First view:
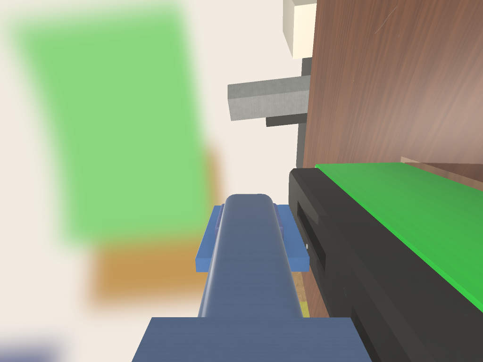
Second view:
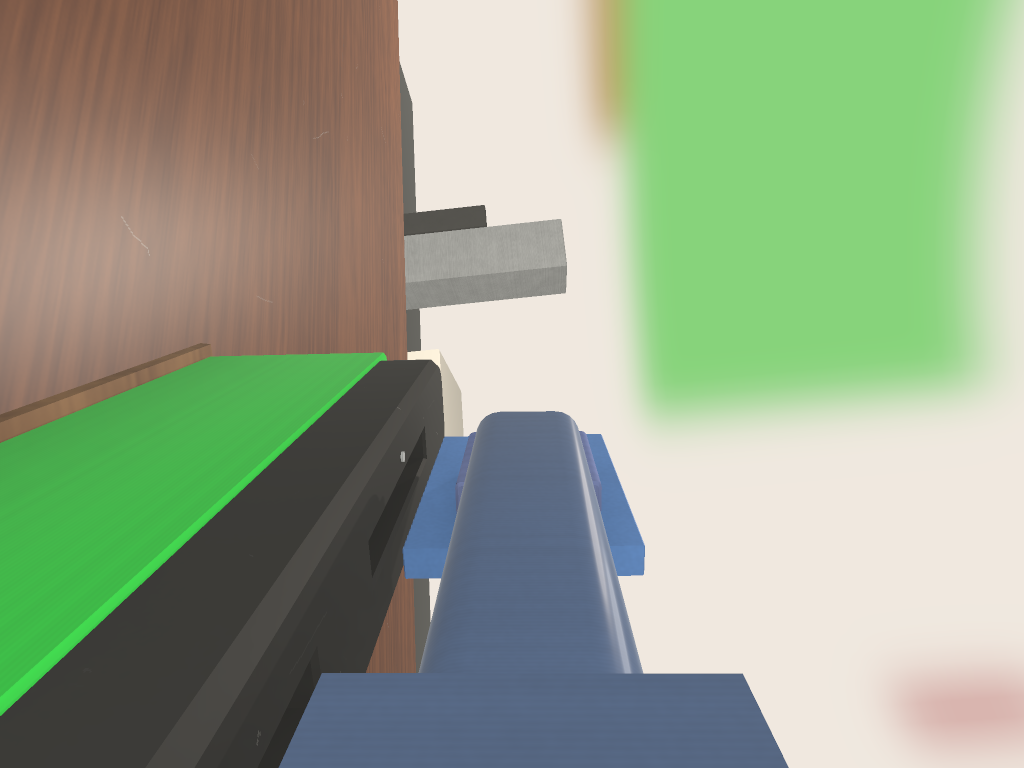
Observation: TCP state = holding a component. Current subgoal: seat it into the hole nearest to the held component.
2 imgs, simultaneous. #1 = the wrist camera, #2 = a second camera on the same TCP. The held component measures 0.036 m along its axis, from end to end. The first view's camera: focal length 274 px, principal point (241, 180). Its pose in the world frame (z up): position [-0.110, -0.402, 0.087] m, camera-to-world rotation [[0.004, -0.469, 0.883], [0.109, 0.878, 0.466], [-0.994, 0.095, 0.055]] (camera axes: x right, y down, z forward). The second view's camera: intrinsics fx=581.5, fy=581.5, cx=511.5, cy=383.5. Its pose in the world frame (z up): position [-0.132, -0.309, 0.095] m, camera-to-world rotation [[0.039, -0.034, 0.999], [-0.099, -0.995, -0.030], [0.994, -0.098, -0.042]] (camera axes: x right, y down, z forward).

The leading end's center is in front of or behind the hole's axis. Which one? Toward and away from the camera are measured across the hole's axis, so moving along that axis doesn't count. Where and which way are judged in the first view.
in front
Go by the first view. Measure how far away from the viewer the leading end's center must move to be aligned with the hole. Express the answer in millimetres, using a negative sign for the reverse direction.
1
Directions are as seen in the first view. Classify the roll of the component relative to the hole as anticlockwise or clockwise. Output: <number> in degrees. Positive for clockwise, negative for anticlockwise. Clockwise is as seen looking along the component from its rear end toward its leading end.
0.0
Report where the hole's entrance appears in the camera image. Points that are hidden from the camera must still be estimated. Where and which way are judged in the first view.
(308, 230)
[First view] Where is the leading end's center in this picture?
(296, 231)
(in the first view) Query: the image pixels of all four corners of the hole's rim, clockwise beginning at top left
(297, 201), (325, 255), (324, 275), (297, 215)
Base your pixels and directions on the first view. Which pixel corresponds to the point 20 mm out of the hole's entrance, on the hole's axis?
(258, 231)
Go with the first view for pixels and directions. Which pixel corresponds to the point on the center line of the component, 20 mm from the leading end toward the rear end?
(246, 231)
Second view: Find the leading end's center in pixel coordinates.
(428, 493)
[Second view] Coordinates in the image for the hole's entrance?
(404, 490)
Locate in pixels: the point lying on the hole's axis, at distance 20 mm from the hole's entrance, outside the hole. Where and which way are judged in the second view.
(509, 488)
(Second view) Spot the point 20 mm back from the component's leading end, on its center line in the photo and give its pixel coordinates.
(533, 491)
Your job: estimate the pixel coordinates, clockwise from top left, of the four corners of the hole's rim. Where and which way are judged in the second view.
(424, 429), (426, 457), (374, 584), (369, 542)
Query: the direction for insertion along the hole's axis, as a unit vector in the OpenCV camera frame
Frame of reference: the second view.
[-1.00, 0.02, 0.02]
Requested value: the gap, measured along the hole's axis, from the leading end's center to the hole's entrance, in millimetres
5
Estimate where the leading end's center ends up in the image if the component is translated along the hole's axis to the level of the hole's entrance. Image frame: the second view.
(403, 493)
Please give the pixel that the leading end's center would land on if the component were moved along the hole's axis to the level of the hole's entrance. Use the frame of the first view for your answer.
(308, 231)
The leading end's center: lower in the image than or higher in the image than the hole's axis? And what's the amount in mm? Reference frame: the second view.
1 mm lower
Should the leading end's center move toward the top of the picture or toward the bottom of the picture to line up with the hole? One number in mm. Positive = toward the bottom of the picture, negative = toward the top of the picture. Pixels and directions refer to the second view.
-1
